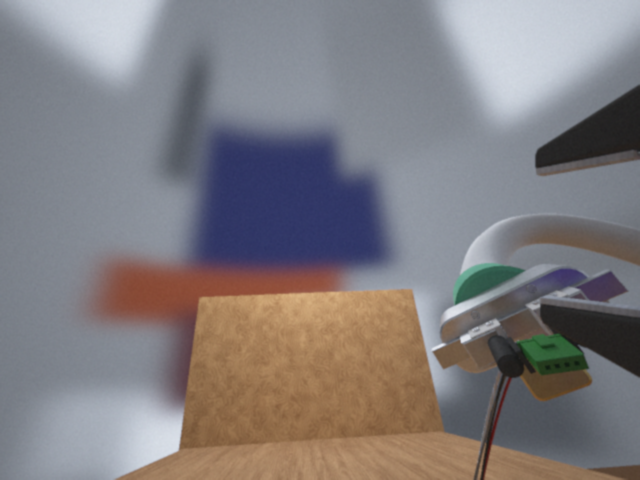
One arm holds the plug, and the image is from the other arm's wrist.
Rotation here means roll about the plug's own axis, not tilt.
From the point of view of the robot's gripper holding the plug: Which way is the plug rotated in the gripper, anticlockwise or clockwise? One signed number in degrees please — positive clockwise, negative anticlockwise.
-14.2
